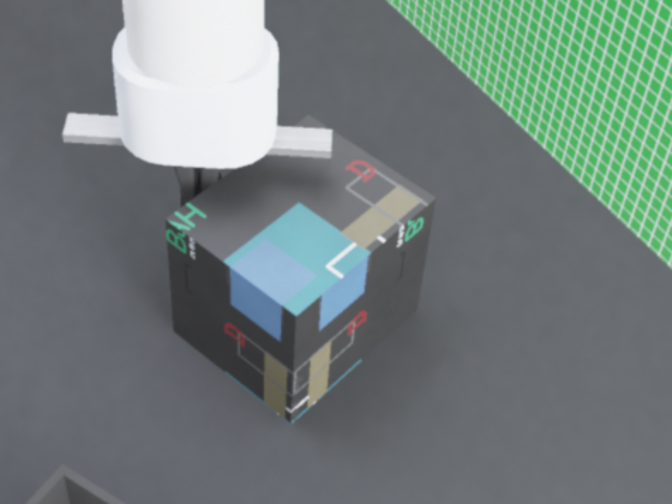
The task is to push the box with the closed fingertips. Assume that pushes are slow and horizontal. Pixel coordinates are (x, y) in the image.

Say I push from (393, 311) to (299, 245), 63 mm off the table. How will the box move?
It slides along with almost no turn.

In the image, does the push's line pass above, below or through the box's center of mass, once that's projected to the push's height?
Through it

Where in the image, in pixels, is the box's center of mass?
(299, 267)

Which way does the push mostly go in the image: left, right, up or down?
left
